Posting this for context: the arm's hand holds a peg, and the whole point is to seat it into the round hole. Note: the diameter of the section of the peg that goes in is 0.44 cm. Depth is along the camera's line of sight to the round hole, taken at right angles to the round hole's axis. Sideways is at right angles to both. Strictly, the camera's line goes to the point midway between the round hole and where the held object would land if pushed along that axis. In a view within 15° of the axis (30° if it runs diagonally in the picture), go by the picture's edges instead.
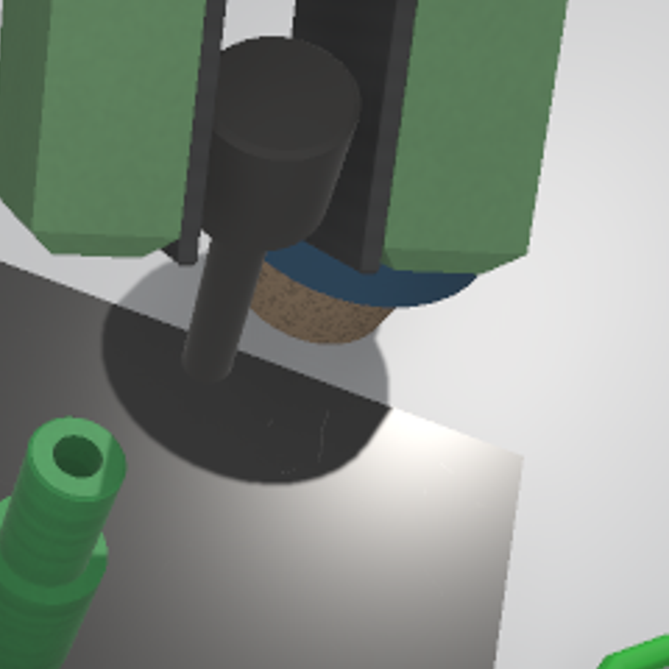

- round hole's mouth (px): (77, 456)
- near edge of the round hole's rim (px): (69, 475)
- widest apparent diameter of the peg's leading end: 50 px
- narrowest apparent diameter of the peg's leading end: 42 px
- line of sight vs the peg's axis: 29°
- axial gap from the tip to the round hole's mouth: 20 mm
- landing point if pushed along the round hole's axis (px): (152, 481)
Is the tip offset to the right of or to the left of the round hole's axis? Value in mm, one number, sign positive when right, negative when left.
8
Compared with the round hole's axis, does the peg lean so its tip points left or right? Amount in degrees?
right, 5°
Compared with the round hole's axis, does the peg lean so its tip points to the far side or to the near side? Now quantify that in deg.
far side, 12°
